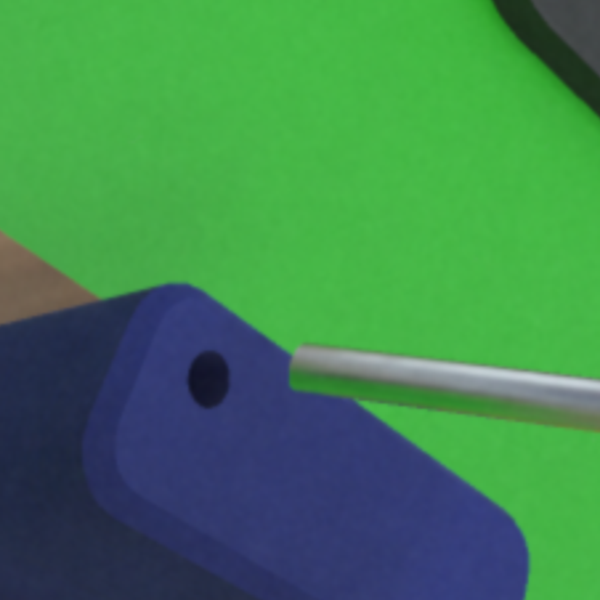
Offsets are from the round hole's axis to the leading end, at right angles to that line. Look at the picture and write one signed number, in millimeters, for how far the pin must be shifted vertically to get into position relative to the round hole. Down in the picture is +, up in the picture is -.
-0.6 mm
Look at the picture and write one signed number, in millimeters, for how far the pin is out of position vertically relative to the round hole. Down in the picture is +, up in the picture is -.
+0.6 mm
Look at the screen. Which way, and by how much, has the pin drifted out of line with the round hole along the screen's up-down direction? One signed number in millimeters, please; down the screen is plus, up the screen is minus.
+0.6 mm
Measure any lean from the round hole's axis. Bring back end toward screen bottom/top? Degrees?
Toward screen top, 17°
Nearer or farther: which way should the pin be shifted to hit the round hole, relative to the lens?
Farther
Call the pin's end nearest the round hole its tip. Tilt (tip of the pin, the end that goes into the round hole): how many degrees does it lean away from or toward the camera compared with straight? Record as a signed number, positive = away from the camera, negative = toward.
-10°
